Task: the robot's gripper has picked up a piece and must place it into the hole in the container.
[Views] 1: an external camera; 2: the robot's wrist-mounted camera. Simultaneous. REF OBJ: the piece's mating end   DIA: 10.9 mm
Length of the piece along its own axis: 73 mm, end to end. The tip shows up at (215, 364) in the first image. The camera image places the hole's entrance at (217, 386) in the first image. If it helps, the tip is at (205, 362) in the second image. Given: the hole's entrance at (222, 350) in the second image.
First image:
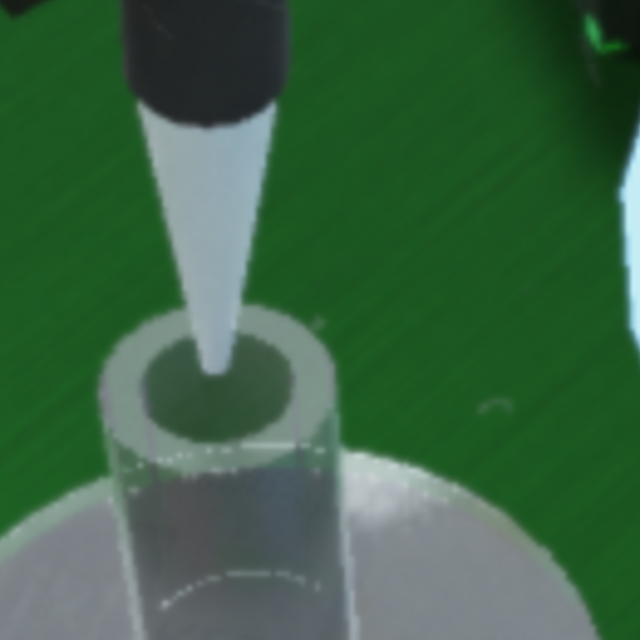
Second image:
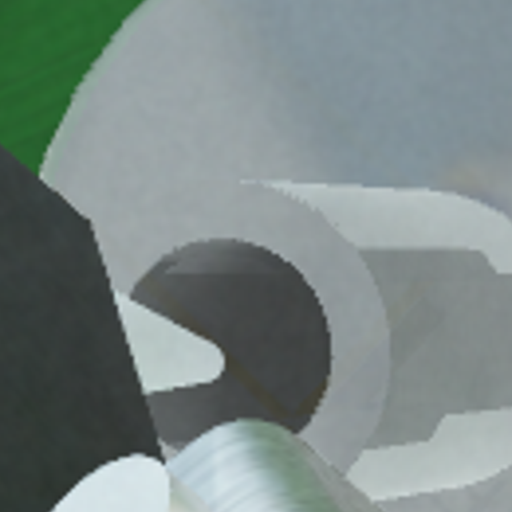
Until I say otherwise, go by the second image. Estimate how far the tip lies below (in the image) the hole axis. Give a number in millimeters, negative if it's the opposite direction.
0.6

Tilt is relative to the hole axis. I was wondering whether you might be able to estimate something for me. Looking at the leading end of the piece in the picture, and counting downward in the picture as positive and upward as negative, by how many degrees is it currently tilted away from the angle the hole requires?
+5°

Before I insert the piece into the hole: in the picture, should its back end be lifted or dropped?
Dropped
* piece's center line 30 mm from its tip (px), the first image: (207, 108)
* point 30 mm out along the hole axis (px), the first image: (185, 114)
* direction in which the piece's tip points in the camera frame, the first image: [-0.09, 0.60, 0.80]
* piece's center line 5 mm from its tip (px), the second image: (168, 356)
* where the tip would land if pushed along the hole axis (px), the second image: (218, 361)
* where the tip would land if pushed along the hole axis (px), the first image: (217, 381)
